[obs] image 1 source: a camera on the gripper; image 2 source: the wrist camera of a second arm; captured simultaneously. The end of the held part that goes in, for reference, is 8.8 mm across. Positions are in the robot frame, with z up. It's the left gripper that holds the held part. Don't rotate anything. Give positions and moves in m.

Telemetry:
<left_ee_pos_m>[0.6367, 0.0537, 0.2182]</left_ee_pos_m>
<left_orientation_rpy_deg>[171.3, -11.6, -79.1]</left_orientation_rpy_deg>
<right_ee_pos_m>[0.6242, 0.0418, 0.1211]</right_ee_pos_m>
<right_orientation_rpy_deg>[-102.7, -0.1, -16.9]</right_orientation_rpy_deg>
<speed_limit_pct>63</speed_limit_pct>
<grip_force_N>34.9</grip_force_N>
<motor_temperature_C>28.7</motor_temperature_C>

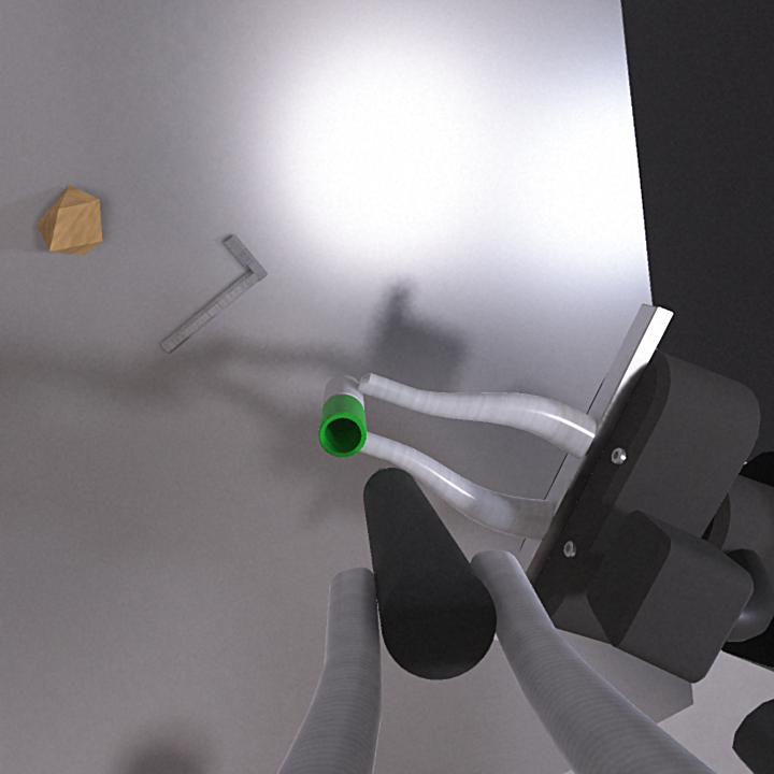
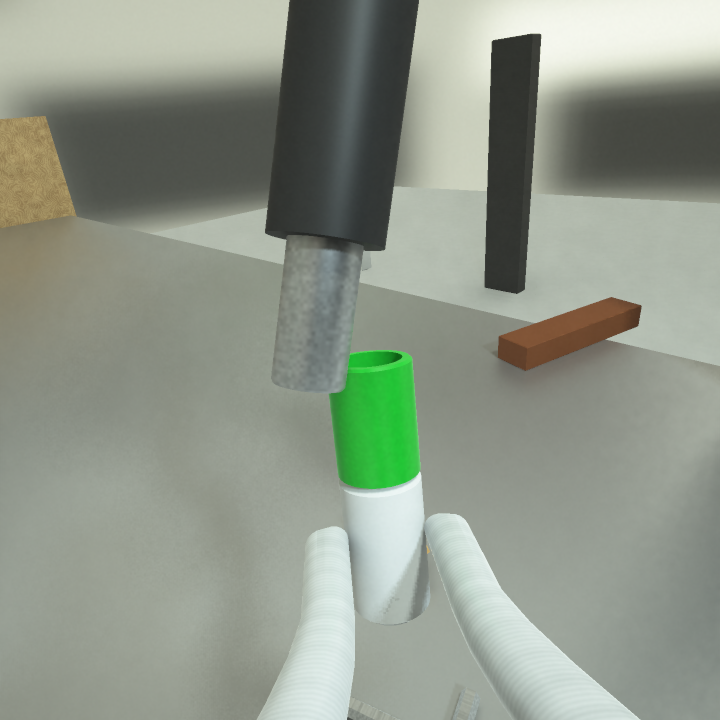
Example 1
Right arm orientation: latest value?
[-102.7, -0.1, -16.9]
